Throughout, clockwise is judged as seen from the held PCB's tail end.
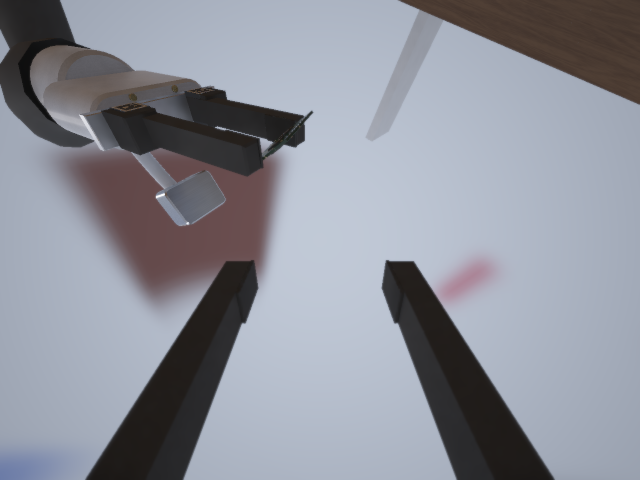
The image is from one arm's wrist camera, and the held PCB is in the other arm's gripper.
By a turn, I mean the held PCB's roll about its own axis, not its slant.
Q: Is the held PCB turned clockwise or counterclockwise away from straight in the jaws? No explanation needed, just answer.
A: Clockwise
